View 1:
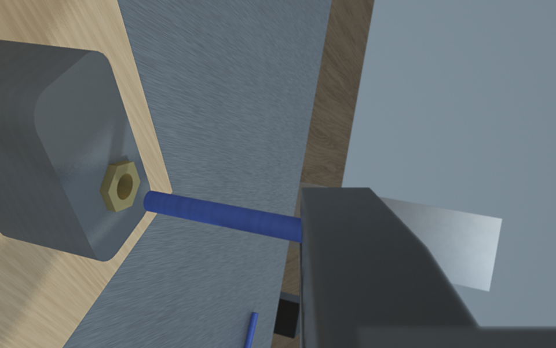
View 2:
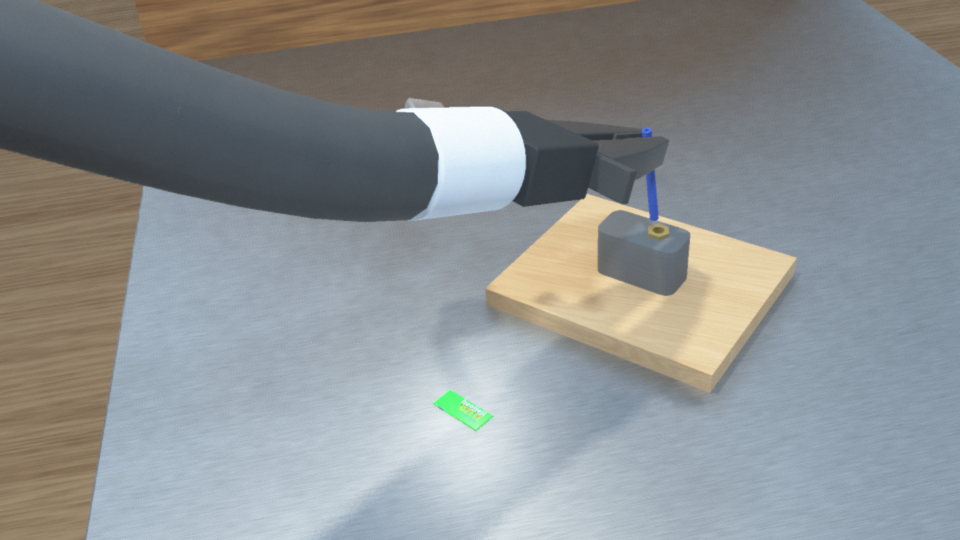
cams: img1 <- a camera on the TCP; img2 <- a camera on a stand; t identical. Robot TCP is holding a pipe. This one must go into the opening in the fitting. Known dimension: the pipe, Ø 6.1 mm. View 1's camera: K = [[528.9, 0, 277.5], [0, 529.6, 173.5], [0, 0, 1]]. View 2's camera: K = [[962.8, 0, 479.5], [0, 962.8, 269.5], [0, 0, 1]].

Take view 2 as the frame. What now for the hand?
Swing the pipe's rear end 7° right, pivoting on its leading end. Move the pipe 3.4 mm right and 3.6 mm to the far side. Then guide it straight in.
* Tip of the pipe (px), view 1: (150, 200)
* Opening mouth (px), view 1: (125, 186)
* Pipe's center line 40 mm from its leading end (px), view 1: (276, 225)
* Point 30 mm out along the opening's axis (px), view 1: (215, 205)
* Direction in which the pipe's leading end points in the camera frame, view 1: [-0.90, -0.14, 0.41]
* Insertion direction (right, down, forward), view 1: [-0.94, -0.17, 0.30]
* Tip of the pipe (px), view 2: (654, 218)
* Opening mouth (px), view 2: (658, 230)
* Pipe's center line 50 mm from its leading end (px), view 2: (648, 154)
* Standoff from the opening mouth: 11.9 mm
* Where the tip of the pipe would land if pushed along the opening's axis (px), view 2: (653, 232)
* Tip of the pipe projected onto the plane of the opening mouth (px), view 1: (115, 193)
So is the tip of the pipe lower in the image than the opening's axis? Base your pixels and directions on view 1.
Yes
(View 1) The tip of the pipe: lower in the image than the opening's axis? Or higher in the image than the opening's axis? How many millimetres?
Lower, 2.6 mm
